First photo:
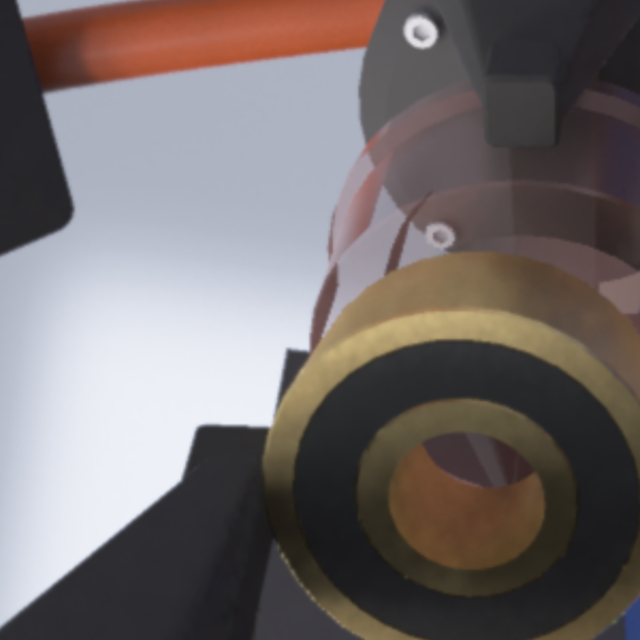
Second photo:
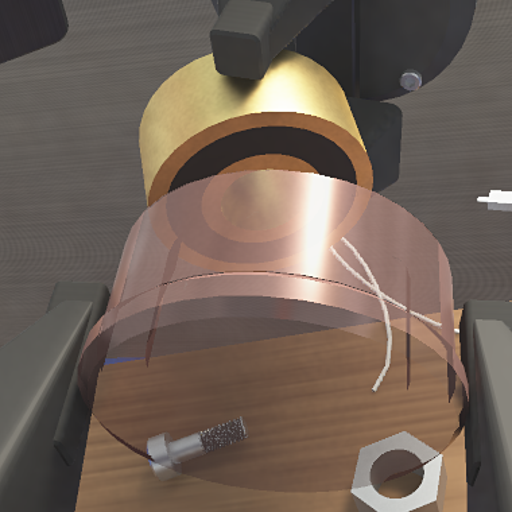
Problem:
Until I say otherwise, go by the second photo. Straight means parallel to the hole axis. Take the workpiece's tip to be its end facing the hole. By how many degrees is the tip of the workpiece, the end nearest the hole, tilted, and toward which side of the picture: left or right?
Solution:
16° to the right
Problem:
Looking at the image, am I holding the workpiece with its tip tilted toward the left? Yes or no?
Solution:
No
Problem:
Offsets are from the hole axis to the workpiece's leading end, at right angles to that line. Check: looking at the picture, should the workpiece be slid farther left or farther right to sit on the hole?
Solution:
Farther right
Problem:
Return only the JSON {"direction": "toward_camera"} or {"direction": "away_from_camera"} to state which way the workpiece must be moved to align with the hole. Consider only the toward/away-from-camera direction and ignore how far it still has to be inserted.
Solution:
{"direction": "away_from_camera"}
